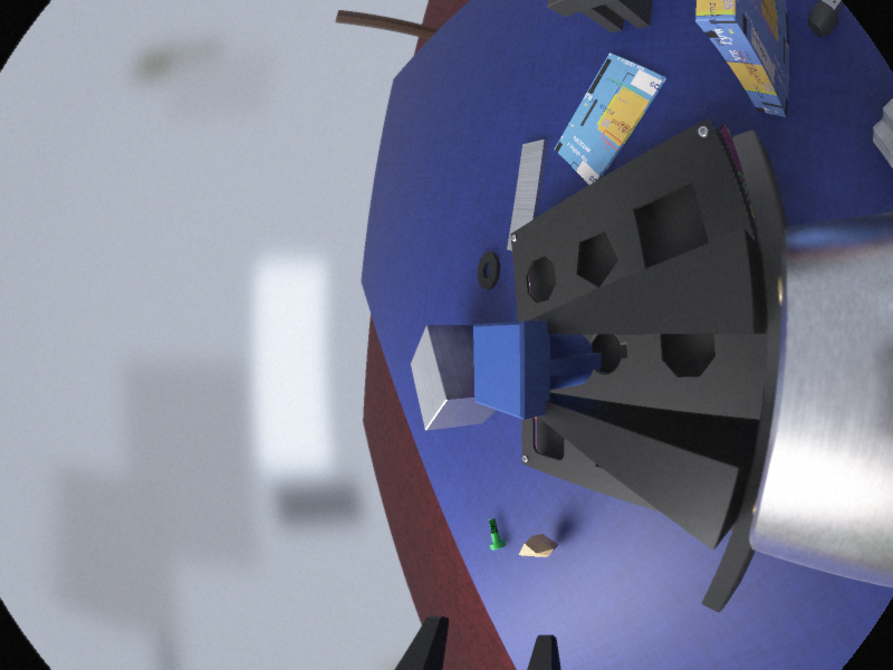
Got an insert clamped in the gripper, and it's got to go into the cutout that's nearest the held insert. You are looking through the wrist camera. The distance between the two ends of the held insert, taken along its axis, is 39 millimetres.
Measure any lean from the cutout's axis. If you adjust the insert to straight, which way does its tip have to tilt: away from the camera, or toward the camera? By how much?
Toward the camera, 2 degrees

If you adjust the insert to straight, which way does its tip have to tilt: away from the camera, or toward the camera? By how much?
Toward the camera, 2 degrees

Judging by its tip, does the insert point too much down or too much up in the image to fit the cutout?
up

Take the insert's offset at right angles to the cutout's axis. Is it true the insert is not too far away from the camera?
Yes

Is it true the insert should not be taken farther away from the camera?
No

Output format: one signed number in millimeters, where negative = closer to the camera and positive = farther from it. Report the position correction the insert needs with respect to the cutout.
15.2

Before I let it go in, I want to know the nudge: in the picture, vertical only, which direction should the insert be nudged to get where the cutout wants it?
Up

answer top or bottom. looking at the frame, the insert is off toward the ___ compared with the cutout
bottom

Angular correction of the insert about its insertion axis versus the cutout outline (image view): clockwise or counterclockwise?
counterclockwise

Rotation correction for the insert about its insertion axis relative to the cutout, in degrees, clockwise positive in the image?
-6

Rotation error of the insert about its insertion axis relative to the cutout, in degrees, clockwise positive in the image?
+6
